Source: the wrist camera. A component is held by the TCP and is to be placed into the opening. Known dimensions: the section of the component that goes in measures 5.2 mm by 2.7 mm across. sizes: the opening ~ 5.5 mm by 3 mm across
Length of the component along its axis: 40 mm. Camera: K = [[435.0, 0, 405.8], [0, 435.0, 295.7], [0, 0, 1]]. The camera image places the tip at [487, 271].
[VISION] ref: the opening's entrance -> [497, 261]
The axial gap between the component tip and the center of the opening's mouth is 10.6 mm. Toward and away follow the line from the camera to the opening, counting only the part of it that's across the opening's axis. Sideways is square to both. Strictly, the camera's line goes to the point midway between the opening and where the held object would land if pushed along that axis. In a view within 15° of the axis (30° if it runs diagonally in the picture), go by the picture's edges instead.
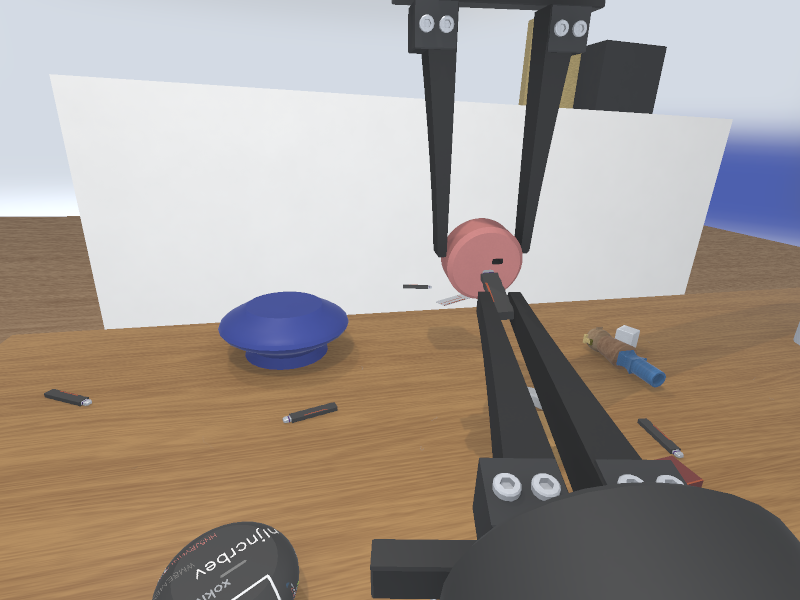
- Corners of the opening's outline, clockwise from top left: [492, 258], [503, 258], [502, 264], [491, 264]
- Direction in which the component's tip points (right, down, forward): [0.00, -0.47, 0.88]
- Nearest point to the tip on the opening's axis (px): [505, 270]
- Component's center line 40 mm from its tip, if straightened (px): [520, 314]
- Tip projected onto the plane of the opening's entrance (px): [480, 262]
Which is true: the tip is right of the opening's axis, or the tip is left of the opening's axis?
Left
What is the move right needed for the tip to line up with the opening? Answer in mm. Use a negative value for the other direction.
6.7
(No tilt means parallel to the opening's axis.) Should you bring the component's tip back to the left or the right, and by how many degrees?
The left, 7.1°
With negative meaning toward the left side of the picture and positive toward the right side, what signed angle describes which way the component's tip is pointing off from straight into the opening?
+7.1°
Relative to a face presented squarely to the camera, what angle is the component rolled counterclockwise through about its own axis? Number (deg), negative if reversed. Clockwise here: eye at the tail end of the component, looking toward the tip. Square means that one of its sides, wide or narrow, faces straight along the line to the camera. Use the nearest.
-18.6
